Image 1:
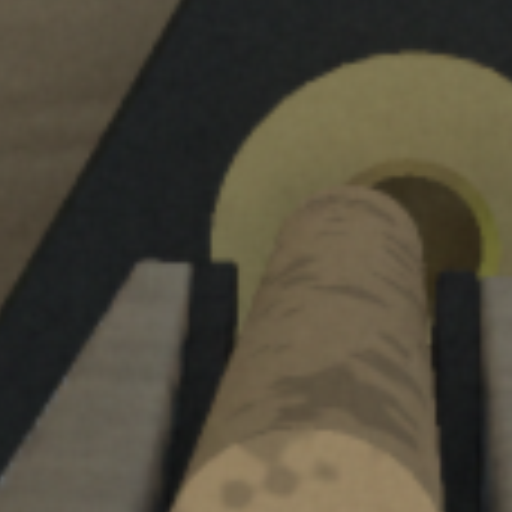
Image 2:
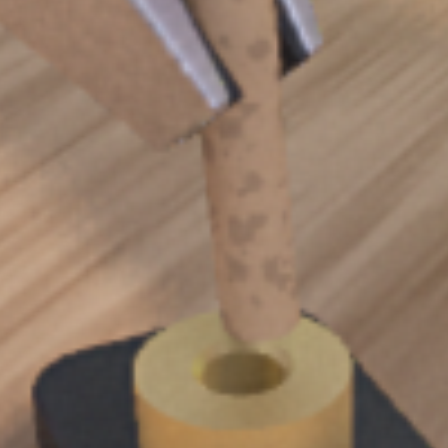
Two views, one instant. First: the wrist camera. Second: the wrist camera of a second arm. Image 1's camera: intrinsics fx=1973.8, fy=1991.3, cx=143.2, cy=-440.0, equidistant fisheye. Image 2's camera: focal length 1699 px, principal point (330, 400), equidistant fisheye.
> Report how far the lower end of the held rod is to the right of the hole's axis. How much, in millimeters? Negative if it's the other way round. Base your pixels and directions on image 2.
2
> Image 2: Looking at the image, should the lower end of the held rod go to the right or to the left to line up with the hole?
Left
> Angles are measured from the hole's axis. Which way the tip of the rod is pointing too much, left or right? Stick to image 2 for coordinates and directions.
It points too much to the right.
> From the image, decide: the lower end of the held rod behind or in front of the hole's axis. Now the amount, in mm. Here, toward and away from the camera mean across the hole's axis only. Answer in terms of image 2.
3 mm behind
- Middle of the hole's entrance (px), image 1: (407, 251)
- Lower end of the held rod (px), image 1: (348, 258)
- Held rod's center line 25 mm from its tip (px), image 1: (336, 339)
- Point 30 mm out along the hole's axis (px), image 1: (393, 319)
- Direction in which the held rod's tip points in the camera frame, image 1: [0.12, 0.18, 0.98]
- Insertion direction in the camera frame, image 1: [0.15, 0.23, 0.96]
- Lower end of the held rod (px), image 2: (260, 320)
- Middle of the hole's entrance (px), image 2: (242, 366)
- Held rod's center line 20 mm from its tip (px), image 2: (245, 169)
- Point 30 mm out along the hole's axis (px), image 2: (234, 137)
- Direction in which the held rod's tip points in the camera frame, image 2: [0.06, 0.82, 0.57]
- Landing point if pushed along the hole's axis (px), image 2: (261, 352)
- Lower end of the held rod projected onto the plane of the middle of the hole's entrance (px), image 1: (351, 249)
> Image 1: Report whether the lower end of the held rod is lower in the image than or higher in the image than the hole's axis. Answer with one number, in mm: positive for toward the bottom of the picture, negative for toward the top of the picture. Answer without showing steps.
0
